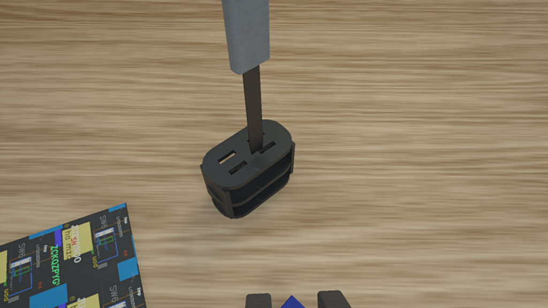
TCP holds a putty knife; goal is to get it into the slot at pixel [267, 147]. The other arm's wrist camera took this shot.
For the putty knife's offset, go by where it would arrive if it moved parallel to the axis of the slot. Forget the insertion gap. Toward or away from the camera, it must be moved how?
Away from the camera
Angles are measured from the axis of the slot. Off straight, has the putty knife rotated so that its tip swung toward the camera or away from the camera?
Toward the camera
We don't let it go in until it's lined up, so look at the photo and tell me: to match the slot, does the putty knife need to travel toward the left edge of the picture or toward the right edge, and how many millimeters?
Toward the right edge, 7 mm
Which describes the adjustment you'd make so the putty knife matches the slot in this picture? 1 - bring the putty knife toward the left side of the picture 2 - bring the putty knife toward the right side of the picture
2
